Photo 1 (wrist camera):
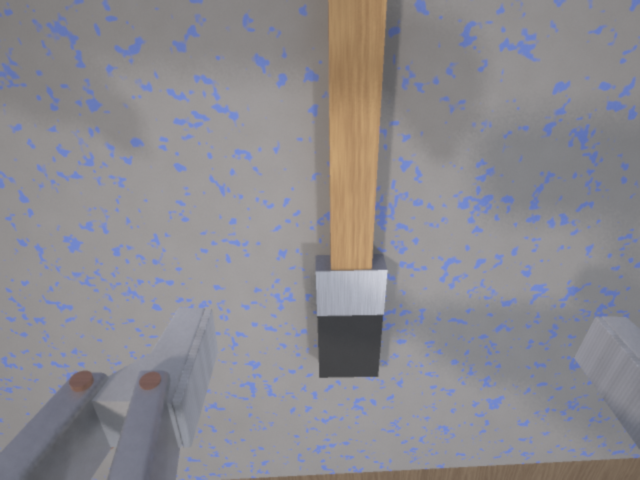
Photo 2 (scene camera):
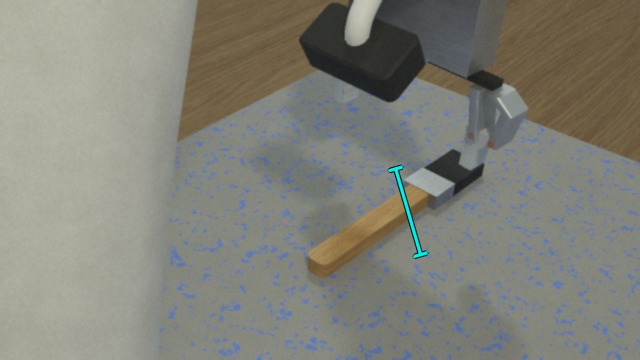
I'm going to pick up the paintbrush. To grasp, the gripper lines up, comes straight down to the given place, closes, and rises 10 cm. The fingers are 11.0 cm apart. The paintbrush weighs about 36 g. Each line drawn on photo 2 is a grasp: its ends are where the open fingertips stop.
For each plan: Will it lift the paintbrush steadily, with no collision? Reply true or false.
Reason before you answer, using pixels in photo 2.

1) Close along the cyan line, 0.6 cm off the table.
Open fingertips: [395, 168] and [420, 254]
Way in: clear.
The fingers overlap it by 0.7 cm from their tips.
Width at the pads: 4.6 cm
Once gripped, the pads press on it head-on.
Weight: about 36 g
Center of mass: [408, 202], 0.3 cm horizontally from the middle of where it's gripped
The pads can hold that.
Answer: true
